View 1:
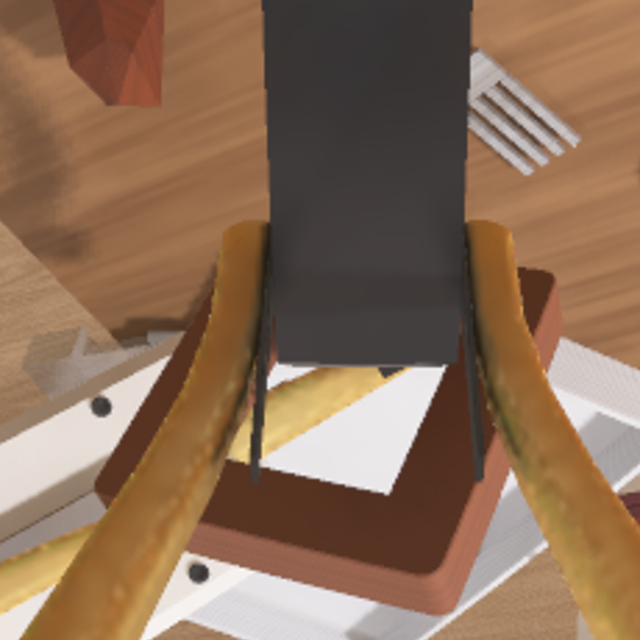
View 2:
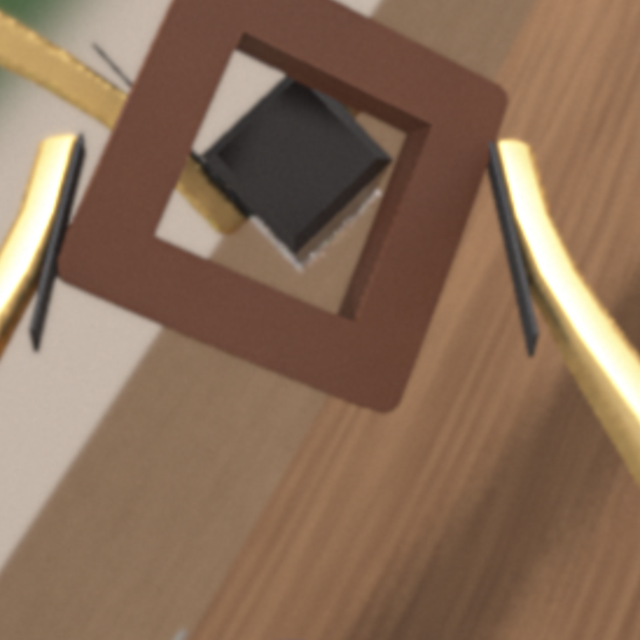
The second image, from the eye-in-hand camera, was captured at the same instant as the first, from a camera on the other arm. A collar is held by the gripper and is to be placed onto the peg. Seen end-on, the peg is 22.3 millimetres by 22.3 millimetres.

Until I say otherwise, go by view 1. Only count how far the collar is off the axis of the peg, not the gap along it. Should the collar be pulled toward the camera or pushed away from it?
pulled
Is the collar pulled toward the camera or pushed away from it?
pushed
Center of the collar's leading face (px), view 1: [327, 382]
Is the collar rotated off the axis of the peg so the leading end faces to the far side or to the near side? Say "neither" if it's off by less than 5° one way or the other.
Near side
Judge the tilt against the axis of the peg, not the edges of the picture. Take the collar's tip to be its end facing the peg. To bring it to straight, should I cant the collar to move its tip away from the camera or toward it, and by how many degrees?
Tip away from the camera, 13°
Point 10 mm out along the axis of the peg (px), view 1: [367, 386]
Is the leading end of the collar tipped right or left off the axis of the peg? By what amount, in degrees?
Left, 13°
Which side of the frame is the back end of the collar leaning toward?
Right
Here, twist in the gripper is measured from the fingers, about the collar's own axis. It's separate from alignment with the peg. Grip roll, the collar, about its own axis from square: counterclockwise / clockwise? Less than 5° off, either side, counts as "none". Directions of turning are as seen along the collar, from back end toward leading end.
Clockwise
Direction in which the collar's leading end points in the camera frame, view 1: [-0.22, -0.74, -0.64]
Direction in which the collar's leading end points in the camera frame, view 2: [-0.30, 0.14, 0.94]
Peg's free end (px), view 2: [296, 156]
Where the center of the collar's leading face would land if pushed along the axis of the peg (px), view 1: [326, 315]
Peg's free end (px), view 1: [367, 326]
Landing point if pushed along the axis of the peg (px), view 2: [282, 191]
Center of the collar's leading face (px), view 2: [280, 184]
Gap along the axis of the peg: 11.2 mm
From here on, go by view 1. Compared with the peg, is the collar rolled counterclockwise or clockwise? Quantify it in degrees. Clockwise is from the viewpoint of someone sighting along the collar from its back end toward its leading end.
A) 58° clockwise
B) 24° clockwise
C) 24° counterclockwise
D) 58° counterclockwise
C
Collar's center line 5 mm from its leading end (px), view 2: [289, 181]
